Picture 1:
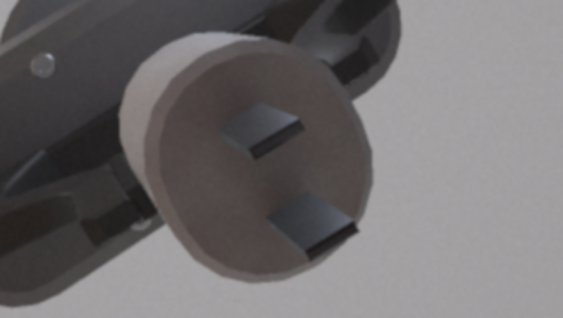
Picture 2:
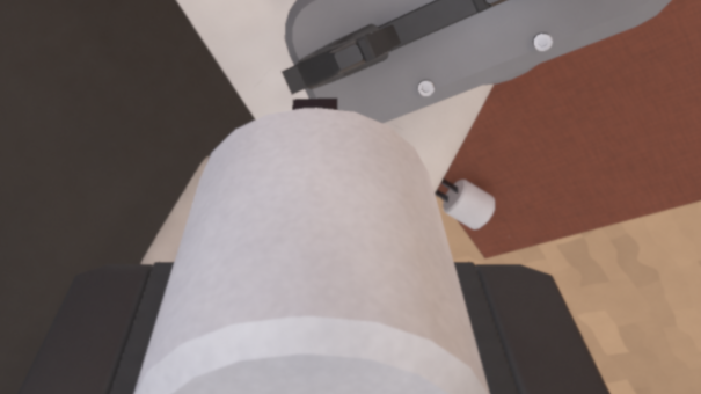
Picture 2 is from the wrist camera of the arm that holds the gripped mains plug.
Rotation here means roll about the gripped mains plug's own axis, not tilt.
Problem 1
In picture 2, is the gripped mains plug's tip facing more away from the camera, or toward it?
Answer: Away

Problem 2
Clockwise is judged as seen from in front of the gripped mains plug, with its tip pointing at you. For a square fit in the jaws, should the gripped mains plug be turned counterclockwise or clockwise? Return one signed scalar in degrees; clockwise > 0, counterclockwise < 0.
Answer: -2

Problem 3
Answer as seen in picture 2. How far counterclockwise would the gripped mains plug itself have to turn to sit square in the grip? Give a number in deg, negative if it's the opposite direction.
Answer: -2
